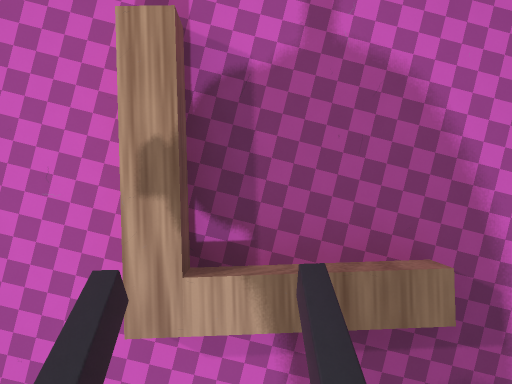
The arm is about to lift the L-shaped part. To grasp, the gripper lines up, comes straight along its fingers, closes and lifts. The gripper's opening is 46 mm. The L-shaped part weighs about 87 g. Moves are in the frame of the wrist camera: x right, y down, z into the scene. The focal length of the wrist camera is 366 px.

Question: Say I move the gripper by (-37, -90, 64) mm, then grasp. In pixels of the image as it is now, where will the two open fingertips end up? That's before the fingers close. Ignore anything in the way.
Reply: (92, 43) and (197, 41)

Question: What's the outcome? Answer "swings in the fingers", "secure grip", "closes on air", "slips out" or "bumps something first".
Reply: secure grip

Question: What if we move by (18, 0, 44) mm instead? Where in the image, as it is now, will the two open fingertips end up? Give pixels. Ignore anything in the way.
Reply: (212, 256) and (331, 253)

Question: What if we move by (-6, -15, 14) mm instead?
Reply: (122, 225) and (273, 221)
